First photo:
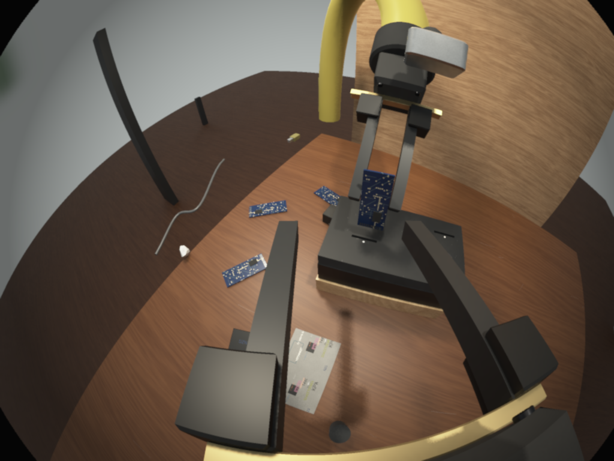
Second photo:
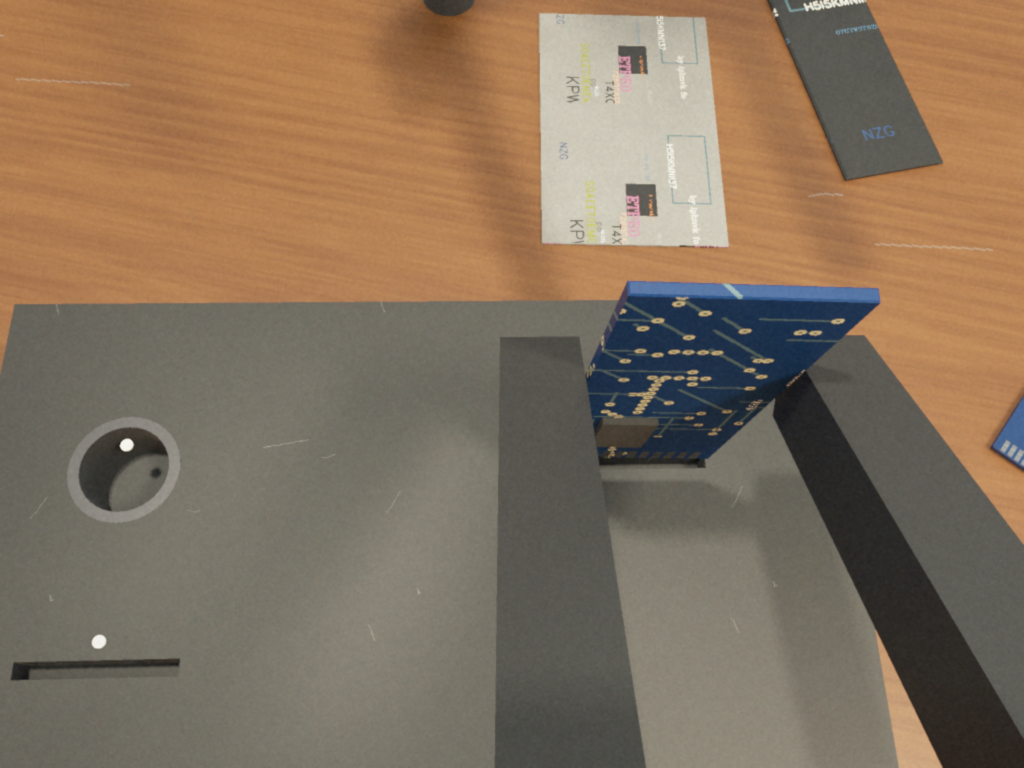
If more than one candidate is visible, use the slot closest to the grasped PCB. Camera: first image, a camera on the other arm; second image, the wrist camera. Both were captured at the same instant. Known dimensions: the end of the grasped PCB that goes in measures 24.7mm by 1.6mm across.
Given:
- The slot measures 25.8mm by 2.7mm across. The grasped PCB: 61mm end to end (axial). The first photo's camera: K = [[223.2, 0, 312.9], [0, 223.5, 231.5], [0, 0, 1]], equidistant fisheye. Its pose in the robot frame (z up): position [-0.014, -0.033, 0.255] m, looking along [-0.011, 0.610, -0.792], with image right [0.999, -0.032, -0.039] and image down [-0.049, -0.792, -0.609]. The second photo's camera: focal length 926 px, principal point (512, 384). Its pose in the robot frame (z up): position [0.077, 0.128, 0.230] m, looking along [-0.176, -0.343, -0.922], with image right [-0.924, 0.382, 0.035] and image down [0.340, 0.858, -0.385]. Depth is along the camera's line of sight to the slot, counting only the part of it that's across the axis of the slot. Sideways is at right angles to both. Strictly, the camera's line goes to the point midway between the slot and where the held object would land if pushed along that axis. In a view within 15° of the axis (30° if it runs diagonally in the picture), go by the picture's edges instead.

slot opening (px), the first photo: (364, 238)
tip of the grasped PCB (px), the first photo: (370, 227)
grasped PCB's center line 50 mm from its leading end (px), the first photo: (377, 184)
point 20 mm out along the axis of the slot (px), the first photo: (367, 225)
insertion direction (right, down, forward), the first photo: [0.04, 0.61, 0.79]
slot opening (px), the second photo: (631, 461)
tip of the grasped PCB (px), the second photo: (630, 453)
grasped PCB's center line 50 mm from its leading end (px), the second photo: (721, 335)
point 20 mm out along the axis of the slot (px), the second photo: (651, 421)
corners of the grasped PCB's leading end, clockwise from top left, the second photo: (553, 446), (707, 449), (707, 459), (553, 456)
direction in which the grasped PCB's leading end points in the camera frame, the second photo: [-0.07, 0.32, 0.94]
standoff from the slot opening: 15.0 mm
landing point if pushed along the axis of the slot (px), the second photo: (617, 480)
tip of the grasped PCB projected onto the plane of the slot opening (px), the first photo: (367, 236)

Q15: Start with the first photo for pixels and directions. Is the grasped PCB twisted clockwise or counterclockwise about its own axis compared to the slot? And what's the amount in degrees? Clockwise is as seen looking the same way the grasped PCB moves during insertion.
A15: clockwise, 1°

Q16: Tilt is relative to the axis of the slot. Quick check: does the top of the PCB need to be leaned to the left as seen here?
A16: No.

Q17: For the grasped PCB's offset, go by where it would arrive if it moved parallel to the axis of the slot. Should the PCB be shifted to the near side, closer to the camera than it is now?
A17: Yes

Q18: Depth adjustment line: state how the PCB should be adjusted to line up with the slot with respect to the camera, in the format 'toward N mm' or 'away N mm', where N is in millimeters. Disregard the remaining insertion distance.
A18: toward 3.4 mm

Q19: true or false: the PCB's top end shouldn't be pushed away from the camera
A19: true
